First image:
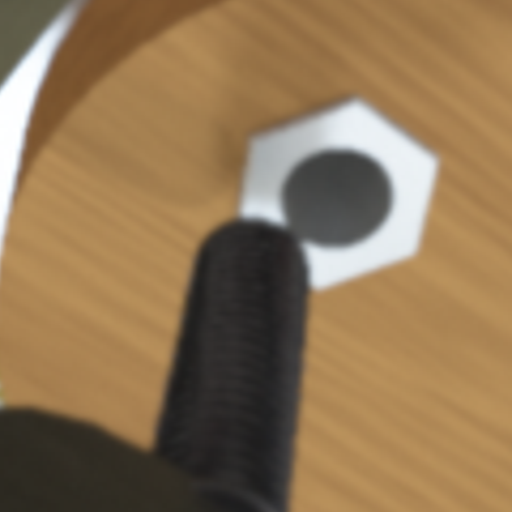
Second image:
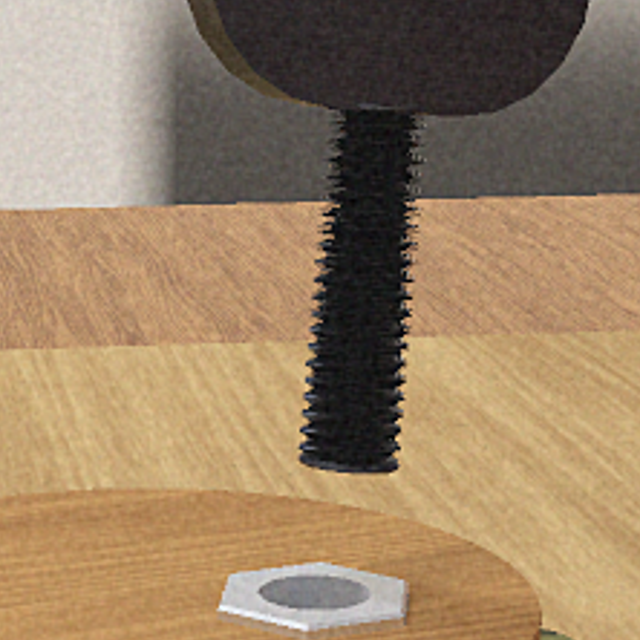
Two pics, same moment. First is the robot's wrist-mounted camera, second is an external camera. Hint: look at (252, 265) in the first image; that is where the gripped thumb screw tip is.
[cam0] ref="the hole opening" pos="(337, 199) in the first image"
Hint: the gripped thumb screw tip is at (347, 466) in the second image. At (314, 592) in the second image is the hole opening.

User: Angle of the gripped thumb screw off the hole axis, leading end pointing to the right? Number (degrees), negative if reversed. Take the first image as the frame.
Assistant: 7
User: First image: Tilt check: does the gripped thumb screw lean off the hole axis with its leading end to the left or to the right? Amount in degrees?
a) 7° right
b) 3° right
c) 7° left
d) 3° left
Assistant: a
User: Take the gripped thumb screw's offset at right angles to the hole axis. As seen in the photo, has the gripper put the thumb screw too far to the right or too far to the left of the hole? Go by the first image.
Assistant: It has put it too far to the left.
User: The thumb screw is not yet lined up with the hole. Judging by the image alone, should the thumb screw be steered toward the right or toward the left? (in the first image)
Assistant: Toward the right
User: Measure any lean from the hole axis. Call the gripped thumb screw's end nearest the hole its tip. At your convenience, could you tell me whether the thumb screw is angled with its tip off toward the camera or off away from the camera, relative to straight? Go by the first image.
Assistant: Away
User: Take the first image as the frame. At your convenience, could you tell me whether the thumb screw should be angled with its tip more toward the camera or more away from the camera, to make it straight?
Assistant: Toward
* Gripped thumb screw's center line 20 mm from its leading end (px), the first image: (230, 407)
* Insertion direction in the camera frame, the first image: [0.04, -0.44, 0.90]
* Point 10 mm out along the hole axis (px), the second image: (316, 488)
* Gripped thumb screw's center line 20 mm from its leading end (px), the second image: (365, 256)
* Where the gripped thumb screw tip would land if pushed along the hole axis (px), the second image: (346, 568)
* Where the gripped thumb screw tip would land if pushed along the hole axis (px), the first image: (246, 206)
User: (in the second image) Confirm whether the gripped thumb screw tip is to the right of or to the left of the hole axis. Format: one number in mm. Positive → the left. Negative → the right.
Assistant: -2.9
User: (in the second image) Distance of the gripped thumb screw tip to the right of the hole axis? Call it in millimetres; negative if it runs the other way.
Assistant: 2.9
